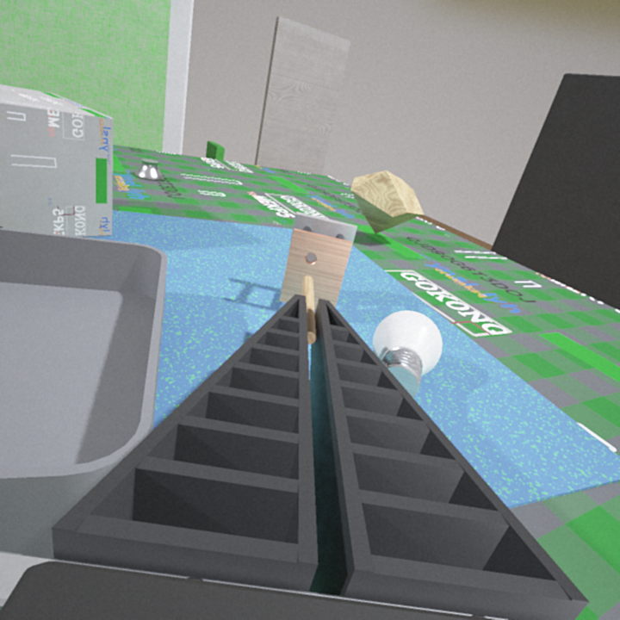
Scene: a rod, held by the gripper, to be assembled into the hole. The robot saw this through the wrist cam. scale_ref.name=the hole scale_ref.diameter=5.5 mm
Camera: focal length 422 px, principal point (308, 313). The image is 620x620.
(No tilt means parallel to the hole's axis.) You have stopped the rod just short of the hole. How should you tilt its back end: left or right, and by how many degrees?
Left, 5.1°
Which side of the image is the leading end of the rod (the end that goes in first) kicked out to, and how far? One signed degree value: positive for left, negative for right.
5.1°
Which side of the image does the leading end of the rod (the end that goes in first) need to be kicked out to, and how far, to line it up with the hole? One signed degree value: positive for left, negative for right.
-5.1°
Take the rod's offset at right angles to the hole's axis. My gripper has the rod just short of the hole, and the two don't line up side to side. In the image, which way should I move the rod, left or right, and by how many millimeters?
Left, 1 mm
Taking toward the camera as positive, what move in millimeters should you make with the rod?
1 mm
